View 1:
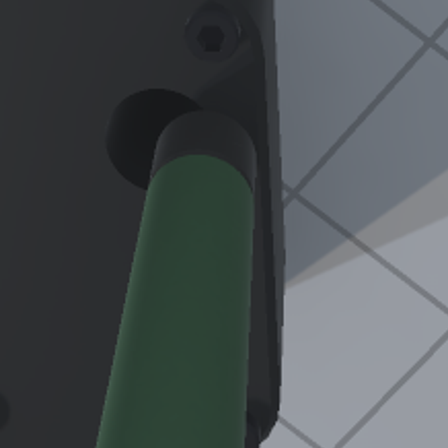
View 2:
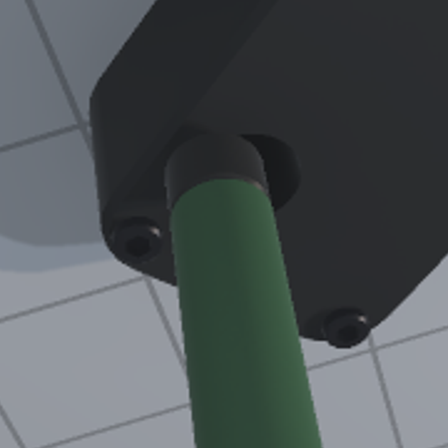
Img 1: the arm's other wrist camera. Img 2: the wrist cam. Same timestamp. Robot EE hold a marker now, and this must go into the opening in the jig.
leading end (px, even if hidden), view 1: [206, 152]
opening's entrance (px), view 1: [160, 141]
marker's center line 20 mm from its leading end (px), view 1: [191, 278]
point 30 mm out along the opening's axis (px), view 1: [112, 350]
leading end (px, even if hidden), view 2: [213, 167]
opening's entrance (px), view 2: [247, 178]
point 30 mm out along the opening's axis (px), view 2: [294, 364]
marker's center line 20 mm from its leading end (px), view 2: [232, 286]
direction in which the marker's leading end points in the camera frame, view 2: [-0.14, -0.61, 0.78]
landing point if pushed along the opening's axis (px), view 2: [211, 159]
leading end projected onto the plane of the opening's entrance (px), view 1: [207, 144]
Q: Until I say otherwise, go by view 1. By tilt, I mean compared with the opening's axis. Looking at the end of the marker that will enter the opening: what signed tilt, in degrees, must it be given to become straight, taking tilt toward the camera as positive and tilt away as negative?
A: 2°
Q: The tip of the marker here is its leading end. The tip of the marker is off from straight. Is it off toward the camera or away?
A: away
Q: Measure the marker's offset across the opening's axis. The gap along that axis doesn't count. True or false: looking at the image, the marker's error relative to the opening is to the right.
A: True
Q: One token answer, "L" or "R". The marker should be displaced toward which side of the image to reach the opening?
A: L
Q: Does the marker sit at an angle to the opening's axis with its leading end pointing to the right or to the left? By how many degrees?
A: 1° left
